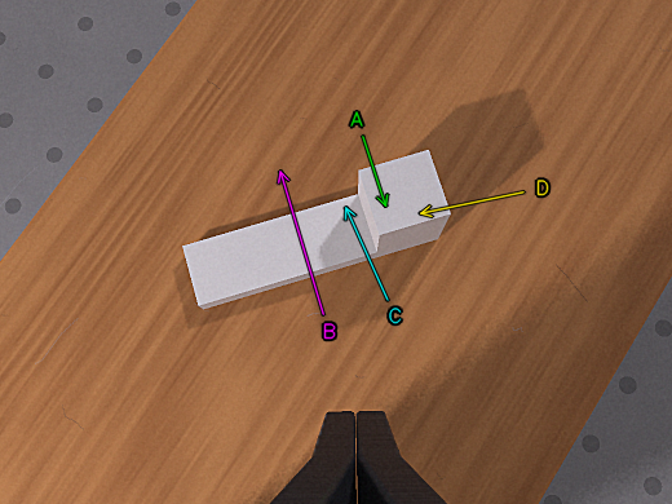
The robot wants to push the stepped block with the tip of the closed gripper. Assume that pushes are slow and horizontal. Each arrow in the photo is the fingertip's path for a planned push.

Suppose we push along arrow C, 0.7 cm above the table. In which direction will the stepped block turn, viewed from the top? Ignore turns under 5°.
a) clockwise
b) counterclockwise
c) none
b
